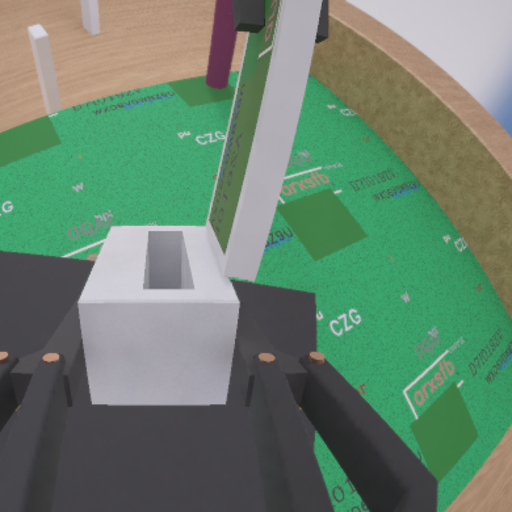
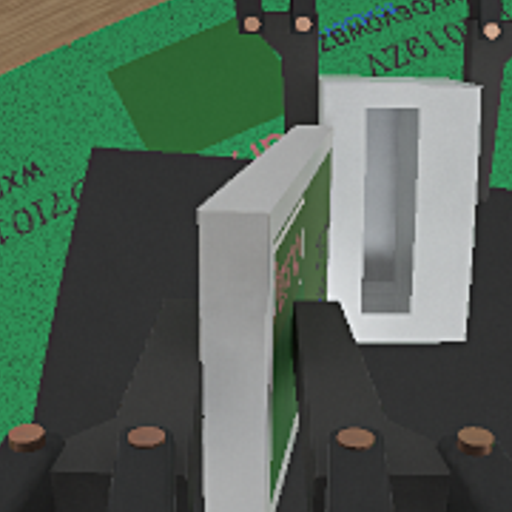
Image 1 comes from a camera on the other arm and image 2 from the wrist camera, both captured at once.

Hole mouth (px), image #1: [166, 253]
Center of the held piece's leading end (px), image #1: [225, 249]
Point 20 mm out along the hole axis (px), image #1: [167, 203]
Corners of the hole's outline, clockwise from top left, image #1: [148, 230], [182, 231], [194, 289], [142, 289]
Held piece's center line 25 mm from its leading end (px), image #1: [240, 189]
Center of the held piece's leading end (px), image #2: [312, 223]
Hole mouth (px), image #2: [390, 214]
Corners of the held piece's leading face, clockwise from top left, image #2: [297, 124], [333, 126], [326, 316], [292, 314]
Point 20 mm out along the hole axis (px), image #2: [402, 229]
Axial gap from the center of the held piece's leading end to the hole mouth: 1 mm
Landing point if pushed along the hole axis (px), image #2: [312, 222]
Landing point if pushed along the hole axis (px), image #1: [225, 252]
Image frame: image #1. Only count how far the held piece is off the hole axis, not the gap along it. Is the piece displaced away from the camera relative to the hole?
Yes
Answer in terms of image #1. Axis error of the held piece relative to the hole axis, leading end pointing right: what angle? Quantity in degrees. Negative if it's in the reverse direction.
-10
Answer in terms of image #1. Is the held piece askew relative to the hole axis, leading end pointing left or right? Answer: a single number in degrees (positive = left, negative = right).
10
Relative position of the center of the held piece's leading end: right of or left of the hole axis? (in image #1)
Right
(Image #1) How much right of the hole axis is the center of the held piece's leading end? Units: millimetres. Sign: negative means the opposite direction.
23
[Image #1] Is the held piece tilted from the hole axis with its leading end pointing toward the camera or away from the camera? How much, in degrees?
1° toward
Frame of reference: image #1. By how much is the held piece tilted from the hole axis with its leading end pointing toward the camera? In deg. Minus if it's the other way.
1
